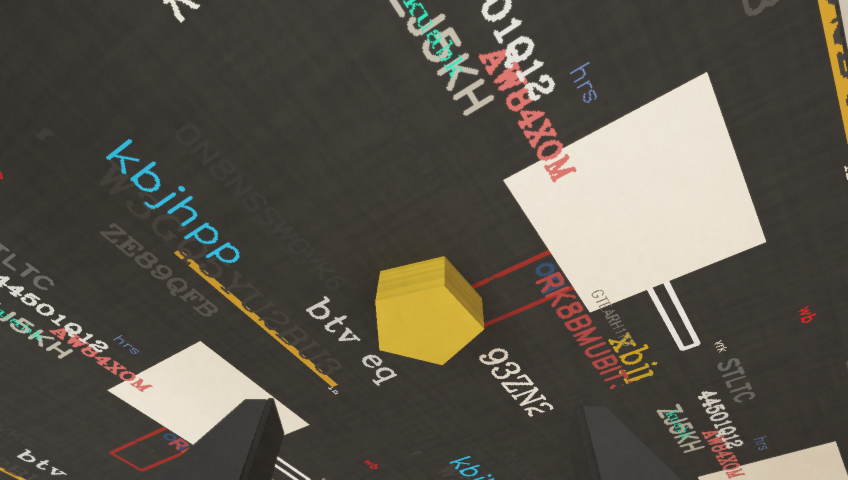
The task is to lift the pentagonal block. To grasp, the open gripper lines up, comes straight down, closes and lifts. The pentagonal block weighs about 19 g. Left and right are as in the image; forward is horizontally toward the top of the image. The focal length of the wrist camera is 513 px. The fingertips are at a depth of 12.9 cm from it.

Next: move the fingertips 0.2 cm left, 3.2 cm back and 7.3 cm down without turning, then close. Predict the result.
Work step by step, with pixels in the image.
Open fingertips: [335, 306] and [516, 309]
Their height above the table: 0.6 cm
Way in: clear.
The fingers overlap it by 1.1 cm from their tips.
Width at the pads: 4.0 cm
Once gripped, the pads press on it head-on.
Weight: about 19 g
Center of mass: [425, 311], 0.2 cm horizontally from the middle of where it's gripped
The pads can hold that.
Answer: It's held firmly, and lifts cleanly.

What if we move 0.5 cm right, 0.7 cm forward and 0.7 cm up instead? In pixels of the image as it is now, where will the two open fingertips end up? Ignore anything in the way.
[288, 423] and [603, 431]

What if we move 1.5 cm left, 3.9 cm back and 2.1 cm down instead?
[271, 429] and [491, 435]
